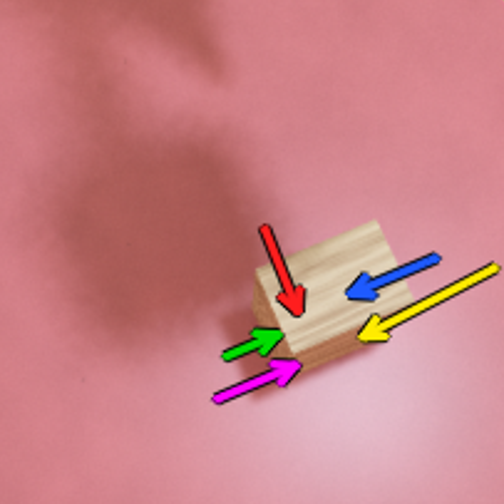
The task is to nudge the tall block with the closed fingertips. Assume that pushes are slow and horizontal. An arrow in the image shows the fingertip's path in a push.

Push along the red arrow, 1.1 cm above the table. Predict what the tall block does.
It slides, and turns counterclockwise by about 20° (seen from above).
